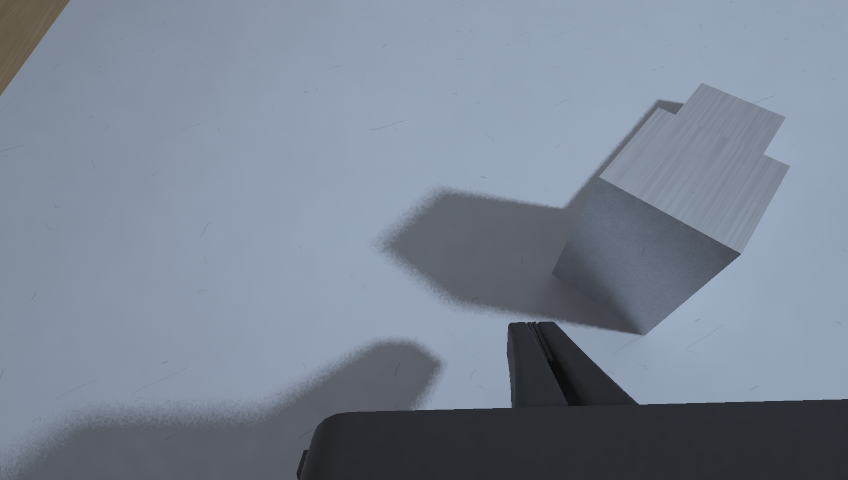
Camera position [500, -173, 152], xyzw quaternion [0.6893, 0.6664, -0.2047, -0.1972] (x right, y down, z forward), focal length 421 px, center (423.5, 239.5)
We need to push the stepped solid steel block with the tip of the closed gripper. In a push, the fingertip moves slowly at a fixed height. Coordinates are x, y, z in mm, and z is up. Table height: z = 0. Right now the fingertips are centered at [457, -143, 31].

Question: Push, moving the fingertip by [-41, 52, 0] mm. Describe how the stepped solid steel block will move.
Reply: It slides along with almost no turn.
